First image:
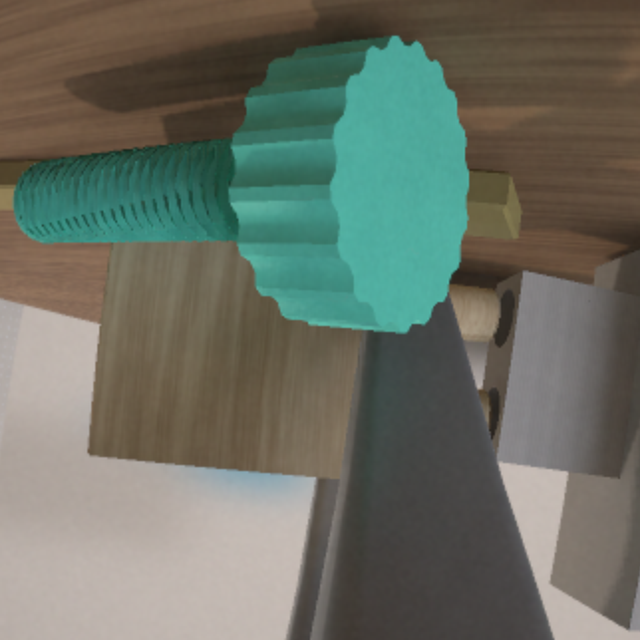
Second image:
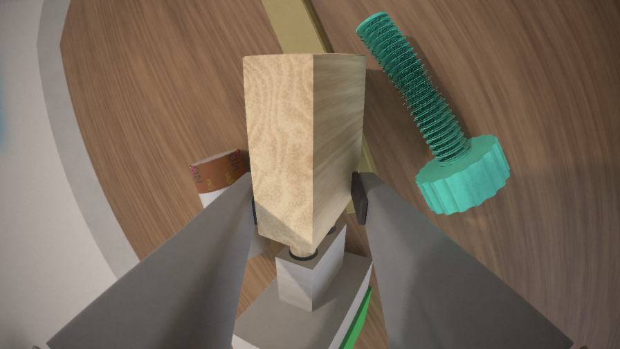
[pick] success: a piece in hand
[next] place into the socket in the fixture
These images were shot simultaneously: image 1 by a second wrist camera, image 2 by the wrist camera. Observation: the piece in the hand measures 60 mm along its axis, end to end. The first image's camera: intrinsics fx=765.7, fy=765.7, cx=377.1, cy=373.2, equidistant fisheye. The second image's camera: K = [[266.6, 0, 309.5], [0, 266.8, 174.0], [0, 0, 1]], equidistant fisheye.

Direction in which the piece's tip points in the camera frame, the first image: [0.98, 0.10, 0.17]
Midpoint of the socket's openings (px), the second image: [314, 239]
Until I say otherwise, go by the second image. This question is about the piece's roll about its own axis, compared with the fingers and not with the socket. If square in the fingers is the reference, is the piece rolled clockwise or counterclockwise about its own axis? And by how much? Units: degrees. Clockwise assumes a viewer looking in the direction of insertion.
Clockwise, 26.9°
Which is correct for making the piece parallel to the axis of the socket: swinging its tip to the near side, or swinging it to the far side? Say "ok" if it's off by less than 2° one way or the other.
Near side
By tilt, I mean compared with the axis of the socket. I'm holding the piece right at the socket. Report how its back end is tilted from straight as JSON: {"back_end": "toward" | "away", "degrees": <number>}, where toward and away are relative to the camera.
{"back_end": "toward", "degrees": 4.1}
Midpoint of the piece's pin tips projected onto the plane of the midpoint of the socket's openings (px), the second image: [313, 239]
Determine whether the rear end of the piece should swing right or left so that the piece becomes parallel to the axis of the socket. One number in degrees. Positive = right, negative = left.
0.3
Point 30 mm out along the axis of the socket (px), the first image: [312, 335]
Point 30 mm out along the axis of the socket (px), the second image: [315, 158]
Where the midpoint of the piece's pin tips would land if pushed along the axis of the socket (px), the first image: [496, 367]
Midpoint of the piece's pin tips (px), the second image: [314, 235]
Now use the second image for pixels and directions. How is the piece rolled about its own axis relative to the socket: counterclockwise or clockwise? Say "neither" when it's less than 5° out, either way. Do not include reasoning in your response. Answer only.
neither
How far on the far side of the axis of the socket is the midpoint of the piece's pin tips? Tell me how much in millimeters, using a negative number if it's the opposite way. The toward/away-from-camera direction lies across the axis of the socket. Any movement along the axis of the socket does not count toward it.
-0.1
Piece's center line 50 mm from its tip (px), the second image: [315, 88]
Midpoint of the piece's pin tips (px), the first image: [488, 366]
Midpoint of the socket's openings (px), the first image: [497, 367]
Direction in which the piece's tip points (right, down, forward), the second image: [0.00, 0.90, 0.45]
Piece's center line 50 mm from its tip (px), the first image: [171, 333]
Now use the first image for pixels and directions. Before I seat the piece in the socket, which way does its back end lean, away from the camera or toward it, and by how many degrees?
Toward the camera, by 1.8 degrees.
